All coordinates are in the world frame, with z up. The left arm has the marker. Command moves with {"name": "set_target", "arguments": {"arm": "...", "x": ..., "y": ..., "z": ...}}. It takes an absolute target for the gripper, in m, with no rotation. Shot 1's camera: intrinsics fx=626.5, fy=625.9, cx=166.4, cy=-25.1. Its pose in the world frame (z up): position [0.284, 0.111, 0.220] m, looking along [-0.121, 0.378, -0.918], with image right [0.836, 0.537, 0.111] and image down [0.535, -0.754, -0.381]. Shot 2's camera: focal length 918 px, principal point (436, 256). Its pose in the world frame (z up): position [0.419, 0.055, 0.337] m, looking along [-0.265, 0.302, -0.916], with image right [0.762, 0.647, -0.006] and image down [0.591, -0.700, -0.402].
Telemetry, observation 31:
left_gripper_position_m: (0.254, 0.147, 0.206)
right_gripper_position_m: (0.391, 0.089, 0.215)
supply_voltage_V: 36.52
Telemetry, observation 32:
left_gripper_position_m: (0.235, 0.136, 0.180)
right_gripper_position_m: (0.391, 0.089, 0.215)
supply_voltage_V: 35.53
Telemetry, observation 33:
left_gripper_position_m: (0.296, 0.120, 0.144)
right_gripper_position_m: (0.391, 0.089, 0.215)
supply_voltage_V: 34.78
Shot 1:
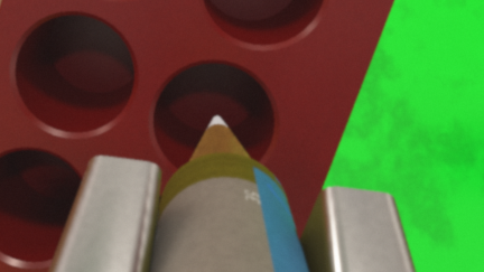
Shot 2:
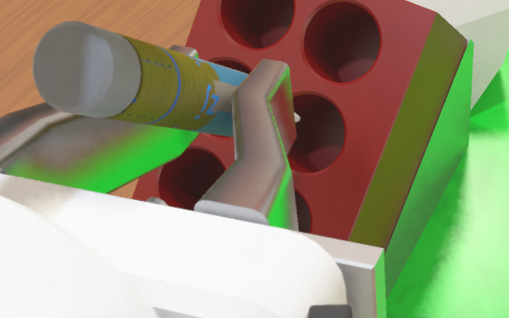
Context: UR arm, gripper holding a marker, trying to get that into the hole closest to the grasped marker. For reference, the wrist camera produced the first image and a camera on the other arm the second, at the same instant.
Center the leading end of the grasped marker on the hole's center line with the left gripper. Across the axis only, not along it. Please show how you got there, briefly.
Now at (0.296, 0.120, 0.144)
Move by (0.002, -0.003, -0.002)
x: 0.296 + 0.002 = 0.298
y: 0.120 - 0.003 = 0.117
z: 0.144 - 0.002 = 0.142
Final answer: {"name": "set_target", "arguments": {"arm": "left", "x": 0.298, "y": 0.117, "z": 0.142}}
